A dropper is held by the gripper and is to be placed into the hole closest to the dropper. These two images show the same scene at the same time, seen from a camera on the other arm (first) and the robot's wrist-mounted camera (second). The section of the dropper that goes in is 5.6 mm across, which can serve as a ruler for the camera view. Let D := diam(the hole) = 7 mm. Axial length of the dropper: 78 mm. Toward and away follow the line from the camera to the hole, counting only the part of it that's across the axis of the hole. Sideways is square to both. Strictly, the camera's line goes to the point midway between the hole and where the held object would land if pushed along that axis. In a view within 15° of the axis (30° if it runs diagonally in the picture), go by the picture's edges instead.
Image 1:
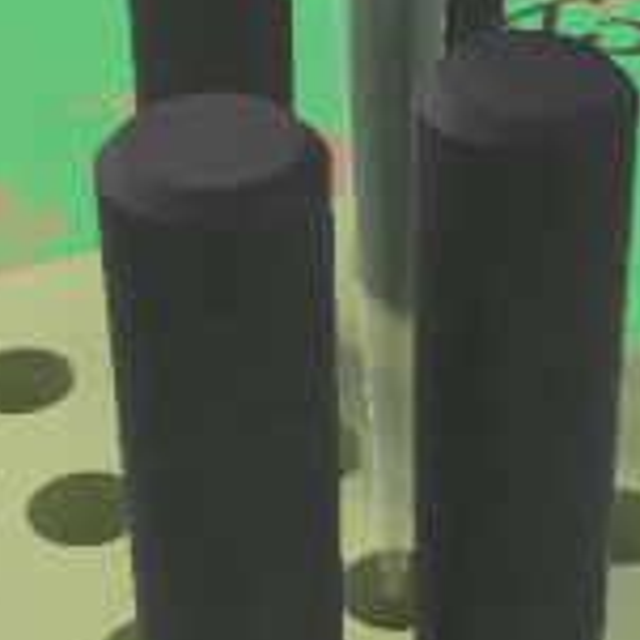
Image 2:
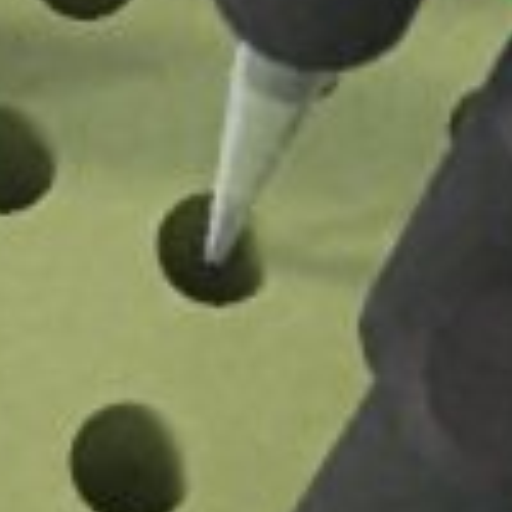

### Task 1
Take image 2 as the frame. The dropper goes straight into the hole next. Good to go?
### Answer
Yes. It's lined up and straight, so push it straight in.
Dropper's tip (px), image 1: (394, 590)
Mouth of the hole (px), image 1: (398, 588)
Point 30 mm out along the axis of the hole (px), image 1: (396, 108)
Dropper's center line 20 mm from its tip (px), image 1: (392, 287)
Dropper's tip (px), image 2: (215, 254)
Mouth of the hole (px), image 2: (214, 248)
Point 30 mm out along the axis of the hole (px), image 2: (279, 54)
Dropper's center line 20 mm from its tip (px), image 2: (257, 135)
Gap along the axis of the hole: 0 mm
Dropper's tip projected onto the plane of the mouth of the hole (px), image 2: (215, 255)
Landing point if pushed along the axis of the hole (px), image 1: (394, 592)
